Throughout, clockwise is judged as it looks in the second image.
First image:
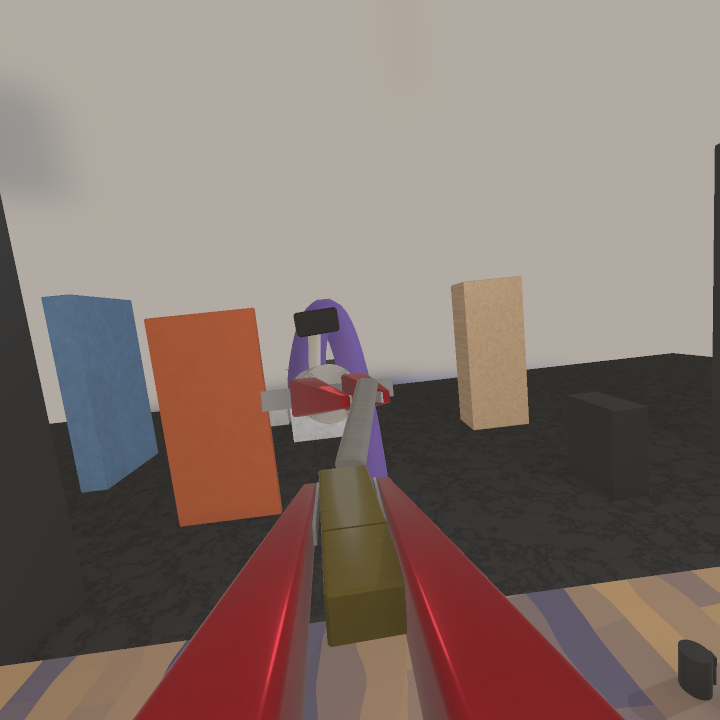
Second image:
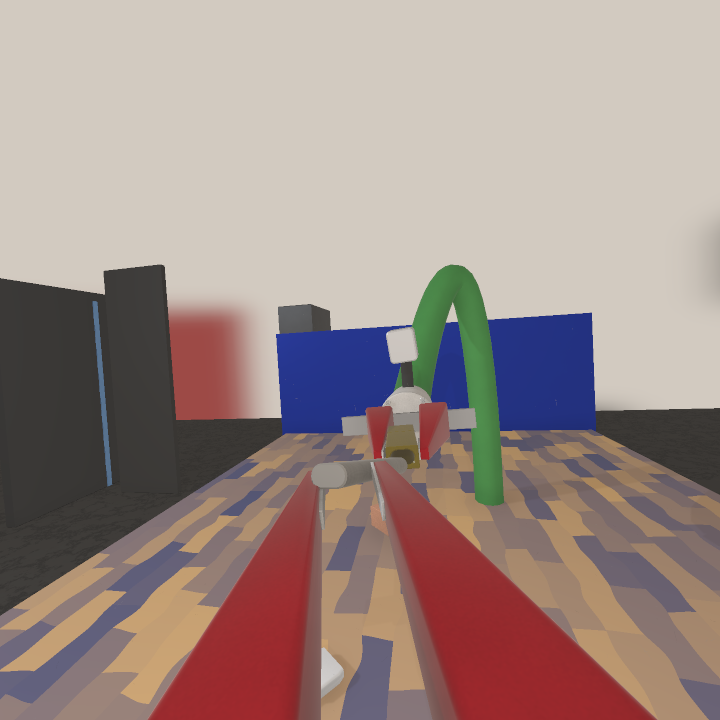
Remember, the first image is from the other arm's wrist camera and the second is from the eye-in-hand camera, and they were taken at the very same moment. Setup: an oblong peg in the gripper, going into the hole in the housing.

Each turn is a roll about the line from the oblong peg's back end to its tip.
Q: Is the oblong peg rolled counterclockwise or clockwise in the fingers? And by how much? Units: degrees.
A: clockwise, 6 degrees

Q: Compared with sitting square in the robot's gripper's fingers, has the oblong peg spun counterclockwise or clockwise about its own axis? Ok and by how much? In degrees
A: clockwise, 6 degrees

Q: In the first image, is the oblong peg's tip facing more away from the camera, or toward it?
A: toward
